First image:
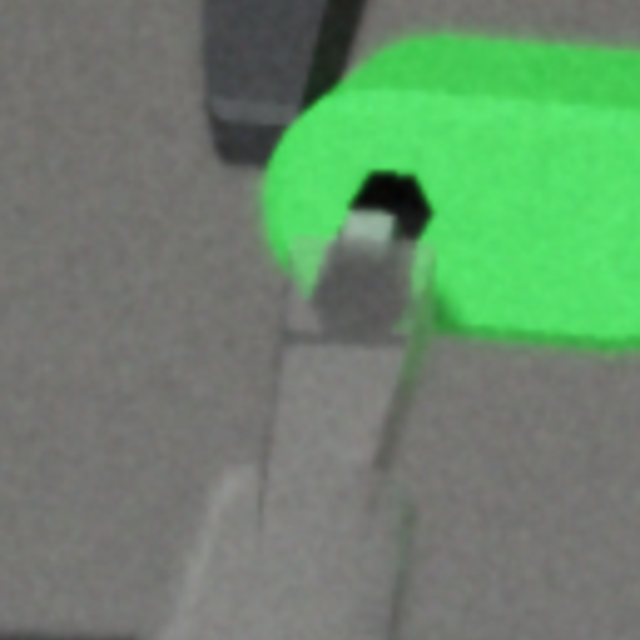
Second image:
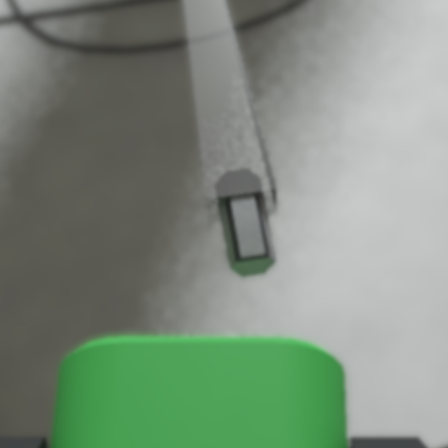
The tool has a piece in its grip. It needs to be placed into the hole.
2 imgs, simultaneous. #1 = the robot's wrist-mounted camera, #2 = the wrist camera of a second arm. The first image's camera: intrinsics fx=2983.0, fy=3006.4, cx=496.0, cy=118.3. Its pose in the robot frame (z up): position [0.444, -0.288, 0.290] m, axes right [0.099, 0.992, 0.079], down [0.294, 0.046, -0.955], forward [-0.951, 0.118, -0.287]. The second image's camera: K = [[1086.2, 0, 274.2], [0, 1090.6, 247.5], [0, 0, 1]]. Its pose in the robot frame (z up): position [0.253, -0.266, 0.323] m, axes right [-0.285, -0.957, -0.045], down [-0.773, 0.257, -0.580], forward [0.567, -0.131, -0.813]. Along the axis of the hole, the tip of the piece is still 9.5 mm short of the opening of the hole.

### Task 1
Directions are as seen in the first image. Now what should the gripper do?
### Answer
Tilt the piece's rear end 10° left, pivoting on its leading end. Move the piece 1.1 mm left. Then slide it straight in.
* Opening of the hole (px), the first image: [391, 209]
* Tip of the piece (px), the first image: [369, 251]
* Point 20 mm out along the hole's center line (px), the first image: [293, 316]
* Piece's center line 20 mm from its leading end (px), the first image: [343, 371]
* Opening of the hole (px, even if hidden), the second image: [264, 362]
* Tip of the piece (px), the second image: [253, 266]
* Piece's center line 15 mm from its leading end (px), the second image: [228, 135]
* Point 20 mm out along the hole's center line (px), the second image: [265, 174]
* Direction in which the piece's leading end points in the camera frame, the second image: [0.17, 0.84, -0.51]
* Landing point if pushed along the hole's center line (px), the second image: [252, 360]
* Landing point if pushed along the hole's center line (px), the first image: [411, 204]
